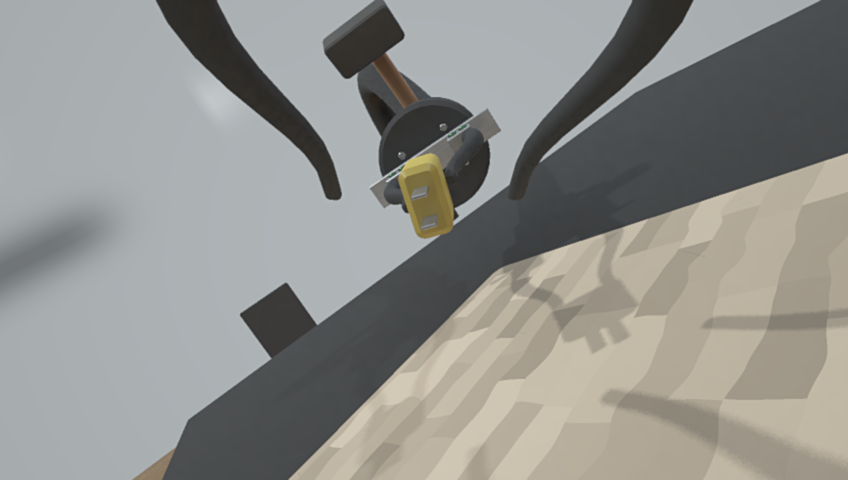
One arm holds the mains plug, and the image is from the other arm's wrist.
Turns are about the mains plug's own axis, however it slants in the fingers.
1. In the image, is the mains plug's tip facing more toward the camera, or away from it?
Toward
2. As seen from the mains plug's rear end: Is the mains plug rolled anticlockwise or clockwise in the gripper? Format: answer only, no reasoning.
Anticlockwise
